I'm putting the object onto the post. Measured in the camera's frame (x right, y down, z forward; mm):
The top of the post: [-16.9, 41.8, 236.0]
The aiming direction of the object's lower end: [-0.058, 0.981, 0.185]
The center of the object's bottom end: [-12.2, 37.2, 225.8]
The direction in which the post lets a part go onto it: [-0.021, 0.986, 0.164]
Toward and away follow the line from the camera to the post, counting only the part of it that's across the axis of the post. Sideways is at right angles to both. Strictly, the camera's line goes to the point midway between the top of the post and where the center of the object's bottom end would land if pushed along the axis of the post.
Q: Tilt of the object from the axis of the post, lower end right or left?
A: Left

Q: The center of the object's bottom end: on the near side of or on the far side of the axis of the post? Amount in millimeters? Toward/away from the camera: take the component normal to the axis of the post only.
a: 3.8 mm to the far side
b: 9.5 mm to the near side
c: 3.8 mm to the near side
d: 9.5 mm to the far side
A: b

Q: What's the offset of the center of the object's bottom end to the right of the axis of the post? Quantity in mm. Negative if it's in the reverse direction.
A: 4.0

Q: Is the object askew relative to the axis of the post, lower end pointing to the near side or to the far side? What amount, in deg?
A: 1.4° to the far side
